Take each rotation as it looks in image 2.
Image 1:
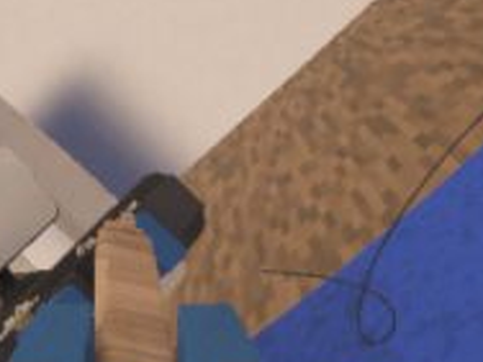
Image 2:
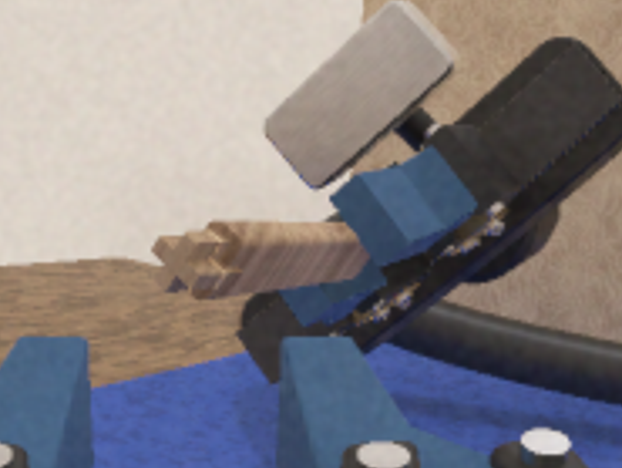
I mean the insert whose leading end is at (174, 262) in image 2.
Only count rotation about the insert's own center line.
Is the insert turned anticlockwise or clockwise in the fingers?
Anticlockwise
